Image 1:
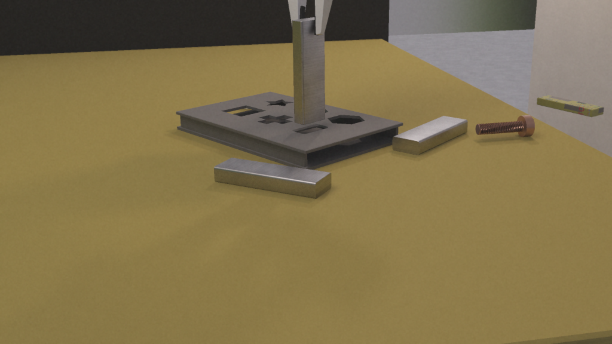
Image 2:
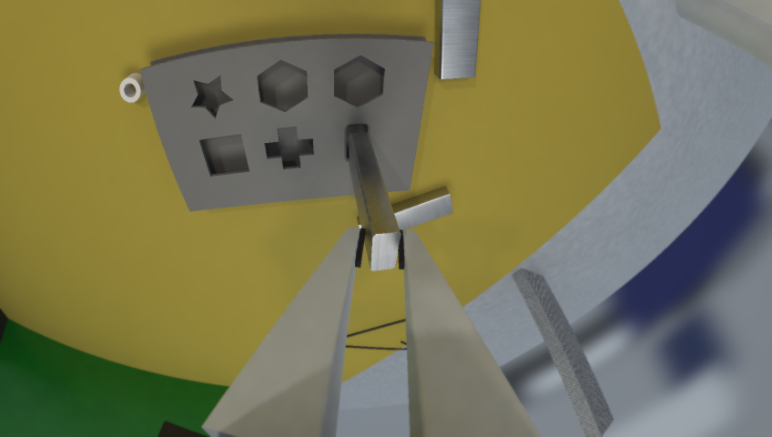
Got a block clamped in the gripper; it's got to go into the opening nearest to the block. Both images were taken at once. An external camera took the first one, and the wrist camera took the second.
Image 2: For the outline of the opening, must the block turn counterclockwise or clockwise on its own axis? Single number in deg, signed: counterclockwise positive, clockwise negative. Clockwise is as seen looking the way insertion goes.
0
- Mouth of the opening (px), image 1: (310,128)
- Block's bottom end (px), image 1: (309,120)
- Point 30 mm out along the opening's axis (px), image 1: (310,94)
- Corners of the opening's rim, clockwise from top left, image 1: (292,130), (316,124), (328,127), (304,133)
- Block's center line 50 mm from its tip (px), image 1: (309,62)
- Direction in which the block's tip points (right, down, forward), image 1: [0.02, 0.95, 0.32]
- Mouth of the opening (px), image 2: (357,143)
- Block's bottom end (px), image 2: (358,150)
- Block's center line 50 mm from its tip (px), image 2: (371,201)
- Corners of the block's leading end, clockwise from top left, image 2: (349,133), (368,132), (367,165), (348,167)
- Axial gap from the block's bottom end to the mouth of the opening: 7.3 mm
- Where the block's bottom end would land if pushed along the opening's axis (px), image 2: (357,144)
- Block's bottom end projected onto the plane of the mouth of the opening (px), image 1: (309,129)
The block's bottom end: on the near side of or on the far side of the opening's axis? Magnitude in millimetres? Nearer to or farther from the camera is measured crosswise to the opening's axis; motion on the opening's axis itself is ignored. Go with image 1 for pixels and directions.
Near side, 0.4 mm
